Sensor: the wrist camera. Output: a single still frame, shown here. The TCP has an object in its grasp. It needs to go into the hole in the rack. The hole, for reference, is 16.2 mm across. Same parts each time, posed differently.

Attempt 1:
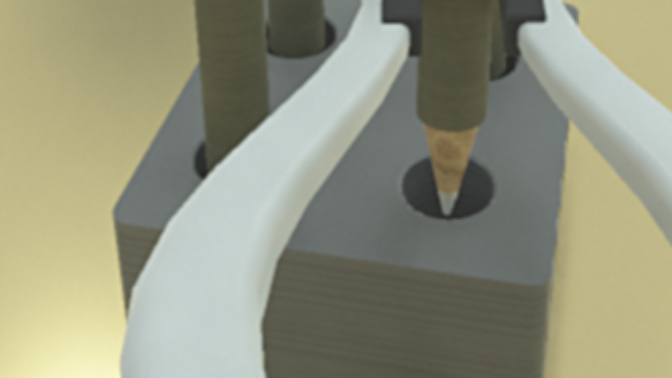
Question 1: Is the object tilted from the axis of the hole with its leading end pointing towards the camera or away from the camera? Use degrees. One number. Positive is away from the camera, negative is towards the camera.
-7.1

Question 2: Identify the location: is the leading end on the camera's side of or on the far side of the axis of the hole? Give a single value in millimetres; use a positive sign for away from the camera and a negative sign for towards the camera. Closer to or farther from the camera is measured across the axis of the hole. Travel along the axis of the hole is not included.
-7.0

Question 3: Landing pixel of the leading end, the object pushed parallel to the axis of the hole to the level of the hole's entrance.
(447, 213)

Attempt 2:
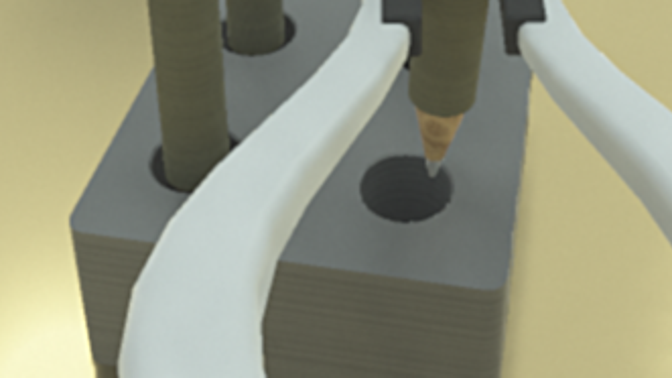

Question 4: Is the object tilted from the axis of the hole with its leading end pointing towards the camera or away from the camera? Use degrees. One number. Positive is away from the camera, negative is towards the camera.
2.7

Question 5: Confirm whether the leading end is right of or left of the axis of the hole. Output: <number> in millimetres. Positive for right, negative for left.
4.6

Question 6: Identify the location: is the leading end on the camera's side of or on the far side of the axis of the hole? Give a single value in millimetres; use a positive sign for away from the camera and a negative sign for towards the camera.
2.8

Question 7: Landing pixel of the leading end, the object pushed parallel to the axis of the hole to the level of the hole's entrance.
(432, 174)

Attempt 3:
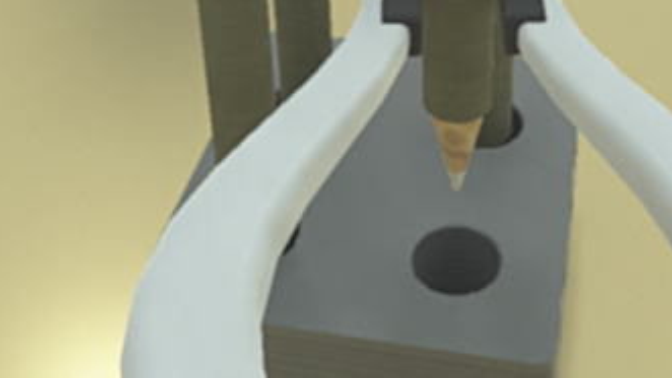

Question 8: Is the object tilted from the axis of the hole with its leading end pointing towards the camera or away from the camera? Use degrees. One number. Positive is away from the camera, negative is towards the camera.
0.0

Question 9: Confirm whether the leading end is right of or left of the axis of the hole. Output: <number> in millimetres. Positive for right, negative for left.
0.0

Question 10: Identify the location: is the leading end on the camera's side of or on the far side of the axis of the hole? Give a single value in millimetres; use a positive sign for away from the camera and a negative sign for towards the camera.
0.0

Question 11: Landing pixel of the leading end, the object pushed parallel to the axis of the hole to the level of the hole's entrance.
(455, 258)

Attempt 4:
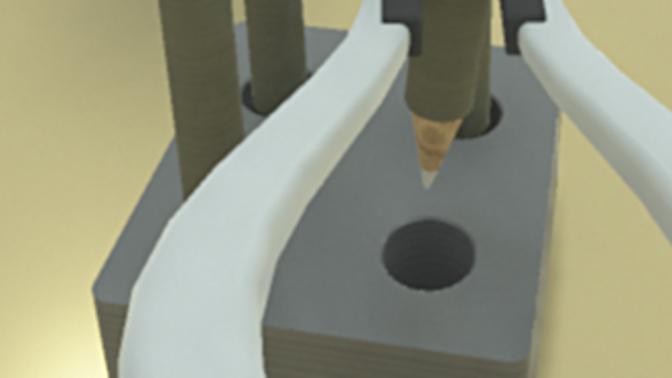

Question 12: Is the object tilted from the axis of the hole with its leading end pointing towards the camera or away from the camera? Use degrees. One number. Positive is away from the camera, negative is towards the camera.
0.4

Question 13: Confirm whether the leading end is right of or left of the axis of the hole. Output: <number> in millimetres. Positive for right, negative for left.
-0.2

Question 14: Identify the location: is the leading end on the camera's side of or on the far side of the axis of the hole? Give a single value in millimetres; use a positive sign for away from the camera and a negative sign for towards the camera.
5.8

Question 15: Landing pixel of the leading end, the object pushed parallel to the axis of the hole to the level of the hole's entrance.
(427, 227)

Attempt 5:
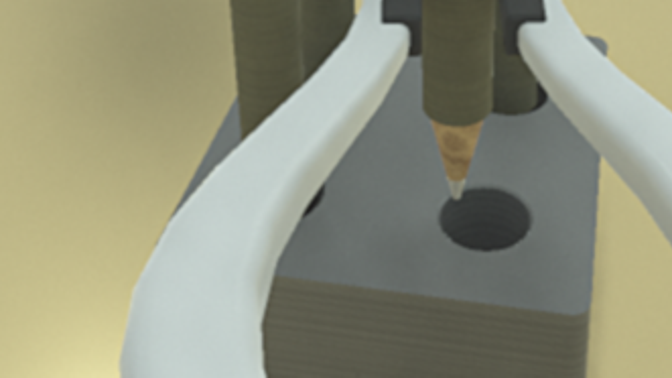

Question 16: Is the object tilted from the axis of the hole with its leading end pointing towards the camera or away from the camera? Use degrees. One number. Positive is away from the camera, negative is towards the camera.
0.3

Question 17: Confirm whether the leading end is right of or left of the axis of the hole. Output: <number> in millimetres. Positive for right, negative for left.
-5.0

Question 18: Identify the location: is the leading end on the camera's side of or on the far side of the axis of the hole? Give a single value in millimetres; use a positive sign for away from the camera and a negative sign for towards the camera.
-2.5

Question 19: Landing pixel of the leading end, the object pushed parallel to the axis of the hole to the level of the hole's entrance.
(456, 225)

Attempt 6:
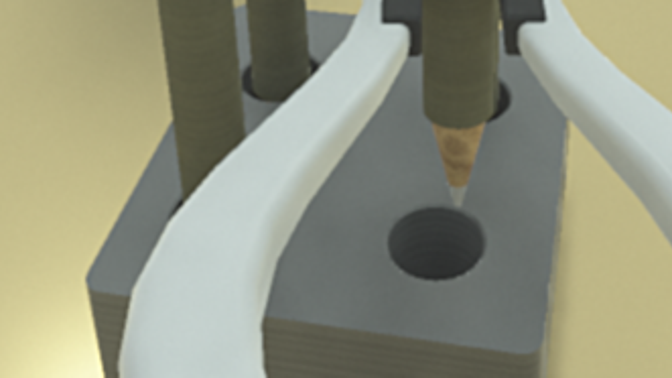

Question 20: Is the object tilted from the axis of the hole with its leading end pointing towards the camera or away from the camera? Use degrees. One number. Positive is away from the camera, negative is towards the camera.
-5.3

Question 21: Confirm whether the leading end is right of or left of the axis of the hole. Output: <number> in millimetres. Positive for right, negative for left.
3.7

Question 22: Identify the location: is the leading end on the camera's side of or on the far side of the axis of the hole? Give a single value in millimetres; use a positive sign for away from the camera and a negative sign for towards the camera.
6.1

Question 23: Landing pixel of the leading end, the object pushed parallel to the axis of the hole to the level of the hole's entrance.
(457, 213)

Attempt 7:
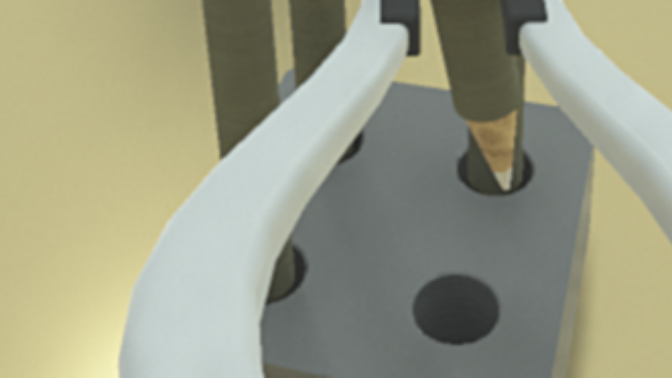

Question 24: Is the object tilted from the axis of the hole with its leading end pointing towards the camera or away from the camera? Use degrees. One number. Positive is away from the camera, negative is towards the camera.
-0.3

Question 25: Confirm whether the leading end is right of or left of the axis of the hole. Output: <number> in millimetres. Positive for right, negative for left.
8.7

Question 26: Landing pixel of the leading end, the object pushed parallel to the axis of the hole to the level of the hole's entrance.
(503, 308)

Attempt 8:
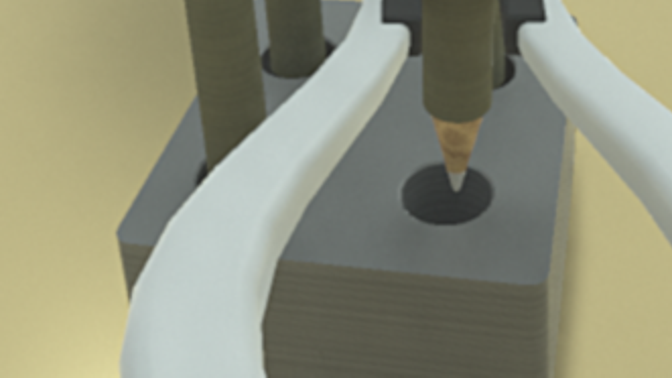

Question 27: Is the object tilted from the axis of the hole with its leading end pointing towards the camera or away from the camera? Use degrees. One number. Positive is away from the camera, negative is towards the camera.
3.3

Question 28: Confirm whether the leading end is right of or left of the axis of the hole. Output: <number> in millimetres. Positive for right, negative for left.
1.8

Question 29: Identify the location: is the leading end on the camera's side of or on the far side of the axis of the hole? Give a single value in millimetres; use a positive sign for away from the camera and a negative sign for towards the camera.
-1.3

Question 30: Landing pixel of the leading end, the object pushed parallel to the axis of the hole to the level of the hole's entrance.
(456, 196)
